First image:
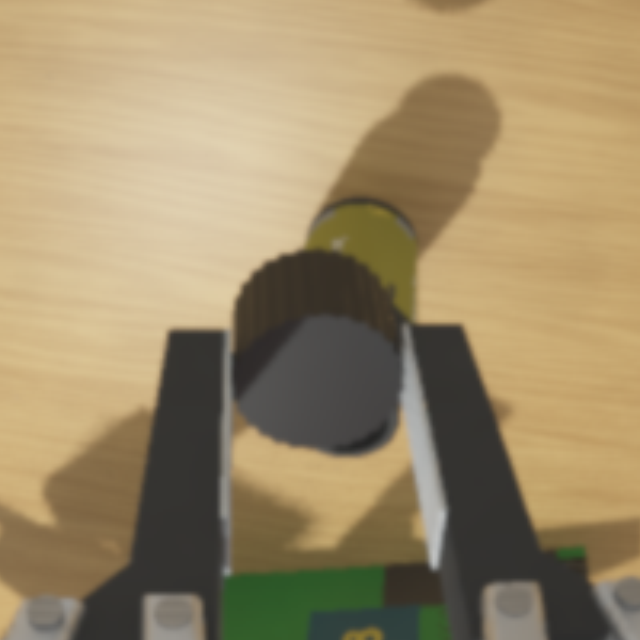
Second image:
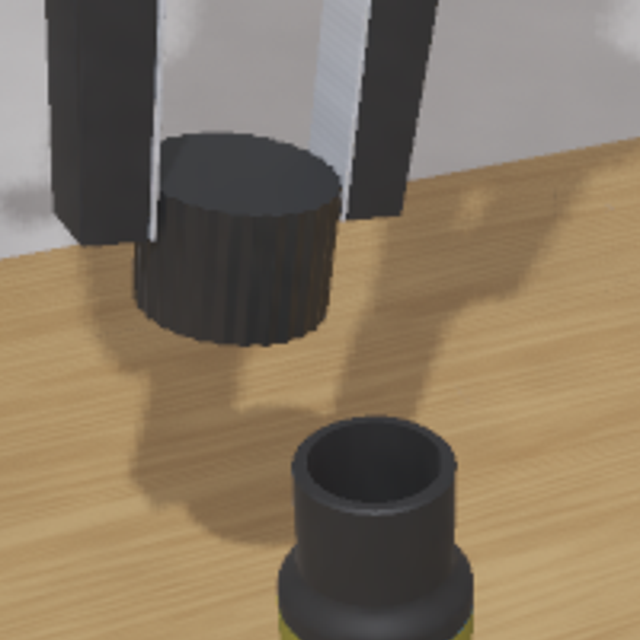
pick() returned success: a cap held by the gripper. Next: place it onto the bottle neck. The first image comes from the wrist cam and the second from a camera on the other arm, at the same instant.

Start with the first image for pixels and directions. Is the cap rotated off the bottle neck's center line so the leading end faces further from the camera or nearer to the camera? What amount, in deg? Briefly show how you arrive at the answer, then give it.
If it were straight, the cap would be seen about 36° from end-on
It's seen about 35° from end-on
Its back end leans 36 - 35 = 1° nearer to the camera, so its leading end points further from the camera
Final answer: 1° further
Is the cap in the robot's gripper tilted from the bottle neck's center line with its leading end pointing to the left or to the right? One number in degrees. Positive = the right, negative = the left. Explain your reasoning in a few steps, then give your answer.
Leading end at [311, 315]
10 mm back along its center line: [314, 349]
If it were straight, that would be at [306, 349]
The difference has a component of 8.6 px to the right
At about 5.93 px/mm, that's 8.6 / 5.93 = 1.5 mm
Its back end leans asin(1.5 / 10) = 9° that way, so its leading end points to the left
Final answer: -9
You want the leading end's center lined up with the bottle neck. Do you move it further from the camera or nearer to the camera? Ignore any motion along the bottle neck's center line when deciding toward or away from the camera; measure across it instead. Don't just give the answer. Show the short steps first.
The first image: leading end at [311, 315], bottle neck at [343, 418]
The second image: leading end at [231, 299], bottle neck at [374, 461]
Let g be the gap along the axis, d the offset away from the first image's camera, and s the offset to the right in the first image
s ≈ -8.5 mm
In the first image it looks -17.5 mm out along the axis: 0.66 g + 0.75 d + 0.02 s = -17.5
In the second image it looks 23.6 mm out along the axis: 0.8 g - 0.55 d + 0.24 s = 23.6
Solving: g = 10.1 mm, d = -32.0 mm
Final answer: Further
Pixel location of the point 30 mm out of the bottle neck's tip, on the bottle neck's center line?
[331, 526]
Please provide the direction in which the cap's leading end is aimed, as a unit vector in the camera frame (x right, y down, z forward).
[0.00, -0.54, 0.84]
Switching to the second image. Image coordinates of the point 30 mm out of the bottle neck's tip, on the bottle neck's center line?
[372, 271]
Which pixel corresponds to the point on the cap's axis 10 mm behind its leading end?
[235, 236]
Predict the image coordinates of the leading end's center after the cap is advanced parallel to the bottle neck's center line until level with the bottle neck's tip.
[235, 358]
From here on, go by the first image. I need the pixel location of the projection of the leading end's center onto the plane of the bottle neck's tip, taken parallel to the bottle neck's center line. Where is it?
[316, 283]
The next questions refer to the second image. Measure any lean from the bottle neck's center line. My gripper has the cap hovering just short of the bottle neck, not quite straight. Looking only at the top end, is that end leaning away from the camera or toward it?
Away from the camera.
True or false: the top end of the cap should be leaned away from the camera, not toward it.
False
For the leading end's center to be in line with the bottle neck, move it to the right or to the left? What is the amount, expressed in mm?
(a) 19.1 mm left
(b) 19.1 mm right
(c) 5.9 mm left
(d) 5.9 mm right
b
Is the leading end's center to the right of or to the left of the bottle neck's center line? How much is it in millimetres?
19.1 mm left
